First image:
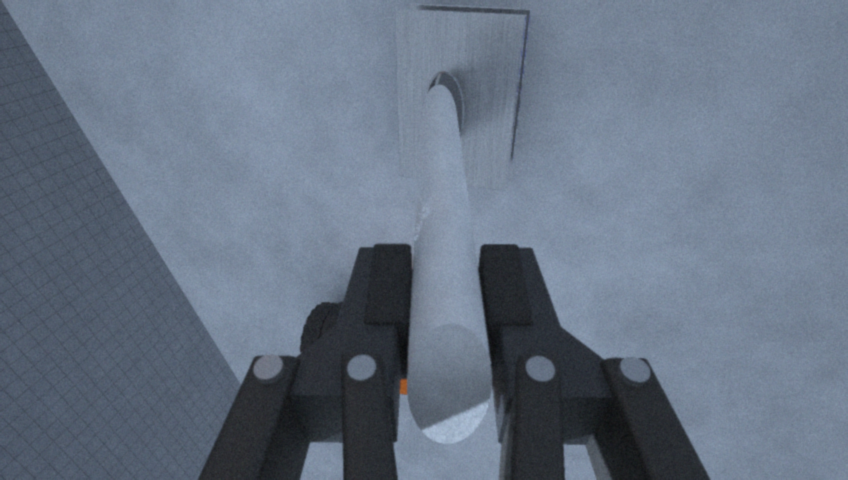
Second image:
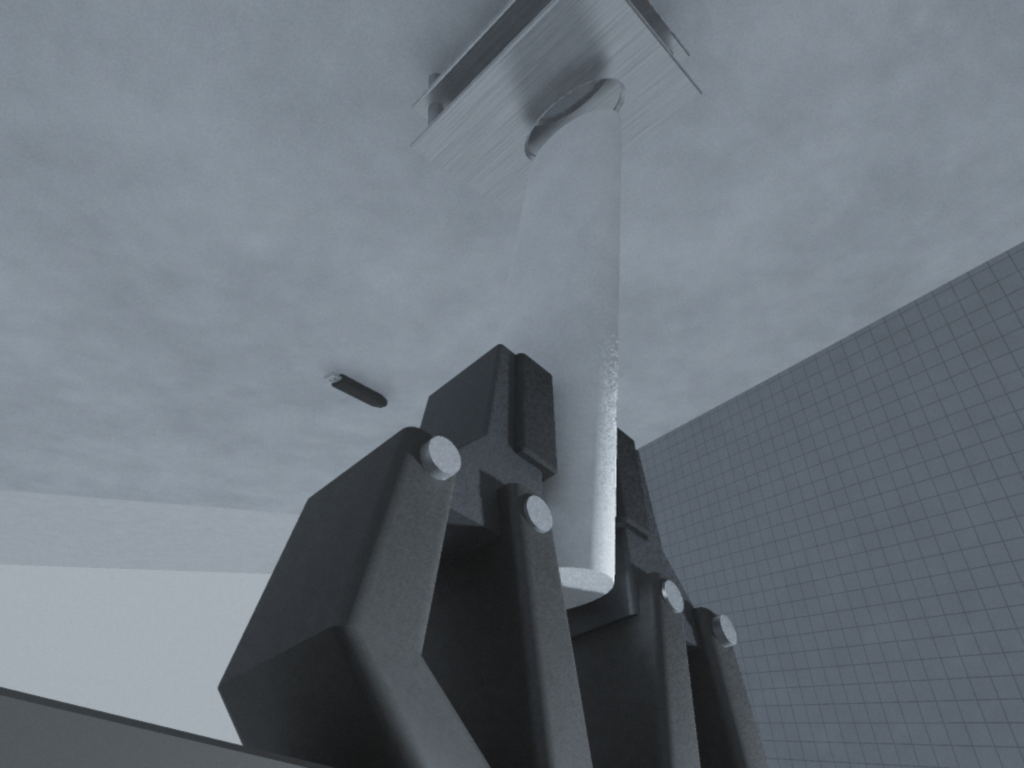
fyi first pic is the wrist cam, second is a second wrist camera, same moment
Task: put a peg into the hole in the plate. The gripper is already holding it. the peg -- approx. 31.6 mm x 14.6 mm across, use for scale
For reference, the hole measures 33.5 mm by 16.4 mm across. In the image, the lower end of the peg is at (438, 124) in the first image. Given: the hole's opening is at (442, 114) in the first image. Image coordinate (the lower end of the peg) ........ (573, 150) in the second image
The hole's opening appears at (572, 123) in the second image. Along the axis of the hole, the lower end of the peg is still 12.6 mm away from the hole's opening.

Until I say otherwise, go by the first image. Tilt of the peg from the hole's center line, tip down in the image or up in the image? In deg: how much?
1 degree up

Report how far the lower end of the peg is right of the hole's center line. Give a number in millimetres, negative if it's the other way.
1.6

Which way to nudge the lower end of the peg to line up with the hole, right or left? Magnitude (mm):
1.6 mm left

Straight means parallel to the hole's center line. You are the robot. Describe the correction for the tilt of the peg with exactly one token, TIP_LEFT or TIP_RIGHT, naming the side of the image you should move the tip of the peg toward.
TIP_RIGHT

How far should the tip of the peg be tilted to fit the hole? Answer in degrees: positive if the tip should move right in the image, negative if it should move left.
+16°

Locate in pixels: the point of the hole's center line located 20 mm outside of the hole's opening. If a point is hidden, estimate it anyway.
(429, 131)

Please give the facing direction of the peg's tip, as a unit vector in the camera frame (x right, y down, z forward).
[0.01, -0.56, 0.83]

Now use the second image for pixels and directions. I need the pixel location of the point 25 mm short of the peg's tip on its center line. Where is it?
(567, 200)

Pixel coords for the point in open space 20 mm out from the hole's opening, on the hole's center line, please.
(580, 171)

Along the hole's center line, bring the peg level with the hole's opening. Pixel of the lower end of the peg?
(569, 120)

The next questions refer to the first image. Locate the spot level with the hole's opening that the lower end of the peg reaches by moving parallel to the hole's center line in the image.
(446, 114)
